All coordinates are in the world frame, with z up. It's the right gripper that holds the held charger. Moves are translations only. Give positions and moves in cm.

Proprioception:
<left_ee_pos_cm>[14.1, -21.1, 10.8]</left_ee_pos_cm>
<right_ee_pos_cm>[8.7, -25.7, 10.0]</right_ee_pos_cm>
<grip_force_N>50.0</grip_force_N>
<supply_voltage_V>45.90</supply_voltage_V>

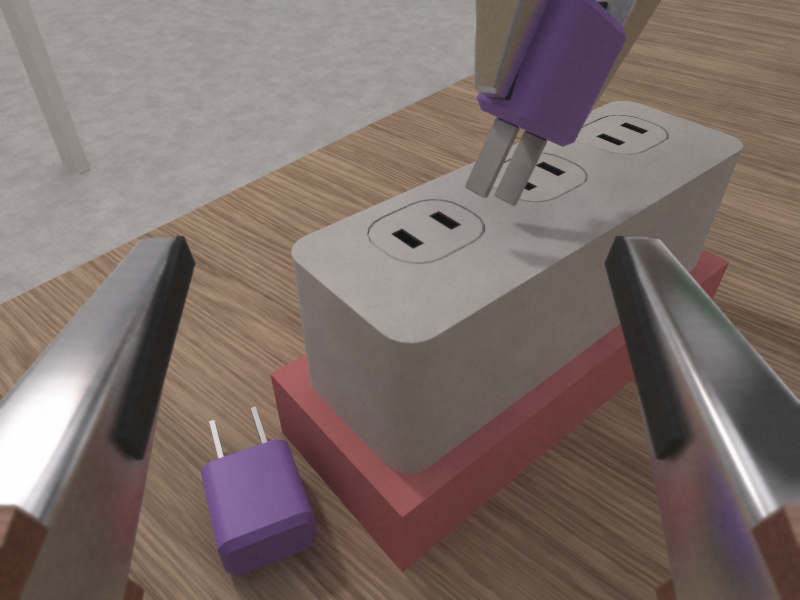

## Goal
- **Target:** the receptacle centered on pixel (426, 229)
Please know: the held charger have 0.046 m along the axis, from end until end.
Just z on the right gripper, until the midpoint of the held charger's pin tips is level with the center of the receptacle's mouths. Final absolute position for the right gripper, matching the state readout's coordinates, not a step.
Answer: [8.7, -25.7, 9.1]
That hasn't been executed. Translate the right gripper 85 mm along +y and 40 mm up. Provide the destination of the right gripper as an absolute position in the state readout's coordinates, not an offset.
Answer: [8.7, -17.2, 14.0]
